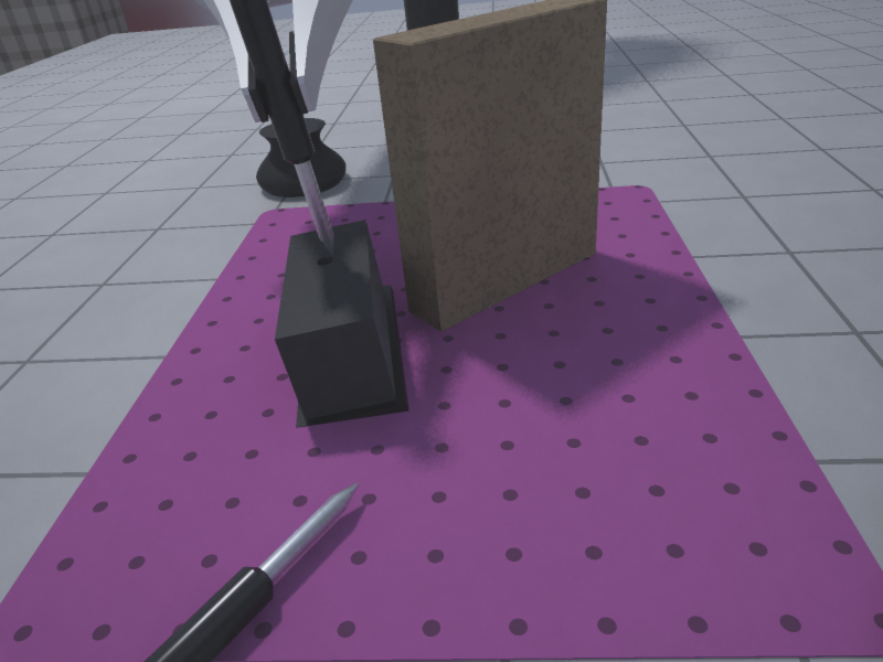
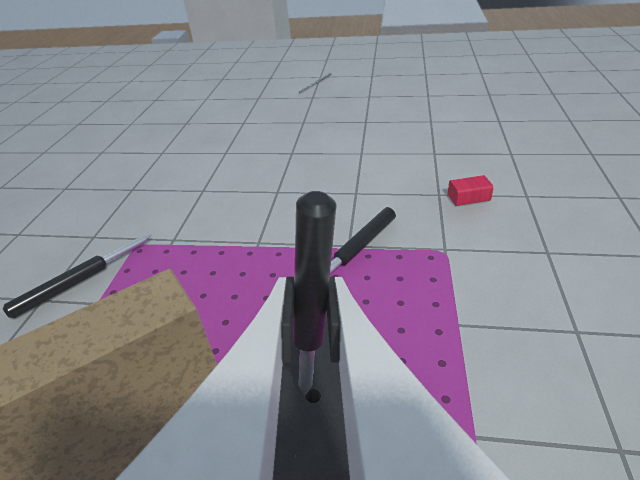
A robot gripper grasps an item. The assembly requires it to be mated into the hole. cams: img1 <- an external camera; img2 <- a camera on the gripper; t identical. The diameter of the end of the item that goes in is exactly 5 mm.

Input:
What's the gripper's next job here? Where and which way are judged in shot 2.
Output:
Swing the item's back end 2° left and 2° farther from the camera, pivoting on its tip. Move the item 3.1 mm right. Then guide it straight in.

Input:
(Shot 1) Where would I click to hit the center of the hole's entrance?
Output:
(325, 261)

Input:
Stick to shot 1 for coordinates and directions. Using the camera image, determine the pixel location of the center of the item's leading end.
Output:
(333, 255)

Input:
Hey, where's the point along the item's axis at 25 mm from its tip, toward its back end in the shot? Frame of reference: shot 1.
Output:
(309, 185)

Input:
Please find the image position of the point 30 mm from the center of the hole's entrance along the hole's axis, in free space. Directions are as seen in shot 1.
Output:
(299, 177)

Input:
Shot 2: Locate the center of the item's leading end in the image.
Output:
(304, 394)

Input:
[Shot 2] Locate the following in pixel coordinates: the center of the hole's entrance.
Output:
(313, 396)

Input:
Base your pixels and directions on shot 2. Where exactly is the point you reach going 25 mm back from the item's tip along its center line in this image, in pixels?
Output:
(307, 356)

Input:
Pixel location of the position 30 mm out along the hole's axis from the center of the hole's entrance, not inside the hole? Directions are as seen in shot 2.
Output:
(313, 346)

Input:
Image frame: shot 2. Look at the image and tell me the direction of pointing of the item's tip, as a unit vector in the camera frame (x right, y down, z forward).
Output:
[-0.05, 0.74, 0.67]

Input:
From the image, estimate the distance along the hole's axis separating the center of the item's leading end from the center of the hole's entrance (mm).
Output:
1.3

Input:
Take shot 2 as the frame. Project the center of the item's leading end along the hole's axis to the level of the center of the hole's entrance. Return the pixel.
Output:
(304, 396)

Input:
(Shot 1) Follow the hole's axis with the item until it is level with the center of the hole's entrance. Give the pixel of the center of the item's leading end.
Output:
(334, 258)
